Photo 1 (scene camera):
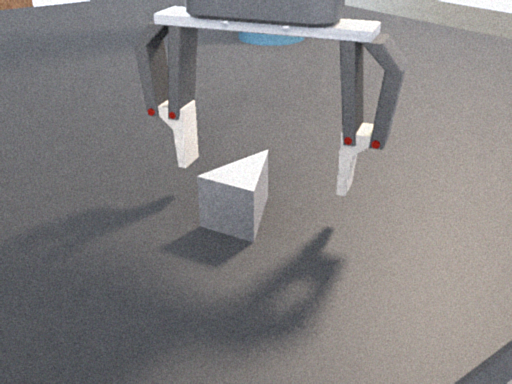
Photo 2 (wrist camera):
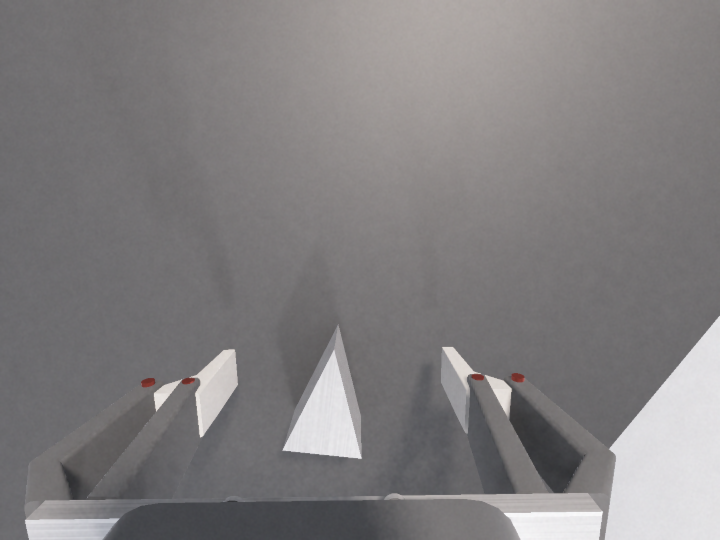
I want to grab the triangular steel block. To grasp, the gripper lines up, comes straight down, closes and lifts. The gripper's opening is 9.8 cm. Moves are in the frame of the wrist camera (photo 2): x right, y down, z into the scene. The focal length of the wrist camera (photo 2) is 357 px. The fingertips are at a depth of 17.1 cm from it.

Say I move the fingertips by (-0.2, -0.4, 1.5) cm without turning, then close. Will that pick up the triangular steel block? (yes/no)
yes
